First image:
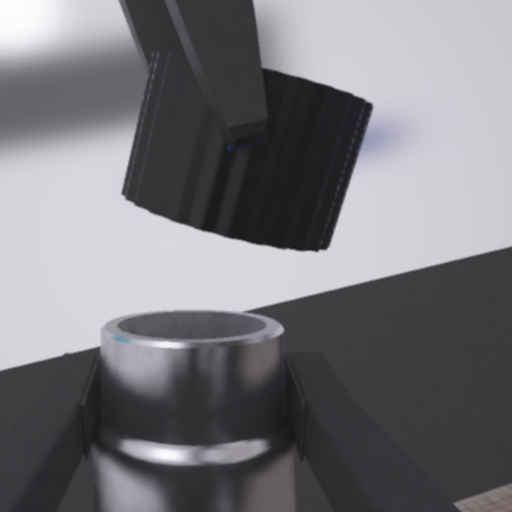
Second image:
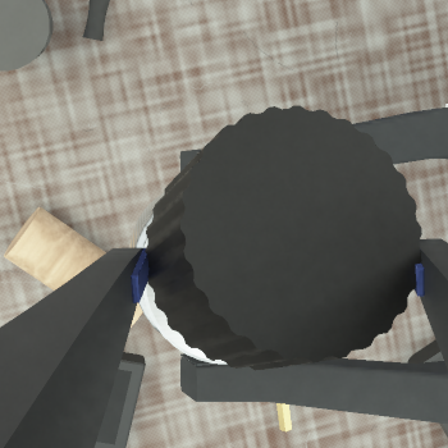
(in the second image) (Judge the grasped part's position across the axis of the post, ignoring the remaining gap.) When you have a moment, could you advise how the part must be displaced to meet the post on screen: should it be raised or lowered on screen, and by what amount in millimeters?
Lowered, 7.6 mm
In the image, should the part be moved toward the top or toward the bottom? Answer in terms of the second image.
Bottom
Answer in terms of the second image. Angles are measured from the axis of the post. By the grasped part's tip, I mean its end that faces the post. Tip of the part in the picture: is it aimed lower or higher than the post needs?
lower
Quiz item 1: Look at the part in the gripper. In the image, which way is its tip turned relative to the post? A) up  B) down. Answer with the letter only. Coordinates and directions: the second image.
B
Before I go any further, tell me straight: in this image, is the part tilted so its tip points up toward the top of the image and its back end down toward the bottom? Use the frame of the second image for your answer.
No
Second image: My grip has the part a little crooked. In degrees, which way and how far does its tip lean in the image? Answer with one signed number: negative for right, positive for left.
11°
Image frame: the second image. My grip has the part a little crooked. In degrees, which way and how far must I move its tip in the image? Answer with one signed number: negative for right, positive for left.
-11°
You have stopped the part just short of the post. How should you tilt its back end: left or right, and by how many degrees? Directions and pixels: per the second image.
Left, 11°
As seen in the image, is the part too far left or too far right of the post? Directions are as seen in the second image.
Too far right
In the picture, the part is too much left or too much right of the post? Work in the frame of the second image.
Too much right
